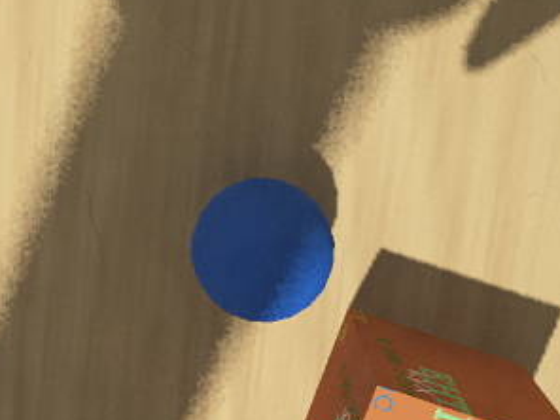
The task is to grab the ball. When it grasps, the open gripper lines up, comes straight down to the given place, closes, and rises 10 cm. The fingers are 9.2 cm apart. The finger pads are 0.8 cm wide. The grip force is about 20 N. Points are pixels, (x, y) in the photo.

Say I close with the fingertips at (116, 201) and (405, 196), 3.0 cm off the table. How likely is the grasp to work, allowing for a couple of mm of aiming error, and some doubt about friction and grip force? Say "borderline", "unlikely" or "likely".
borderline
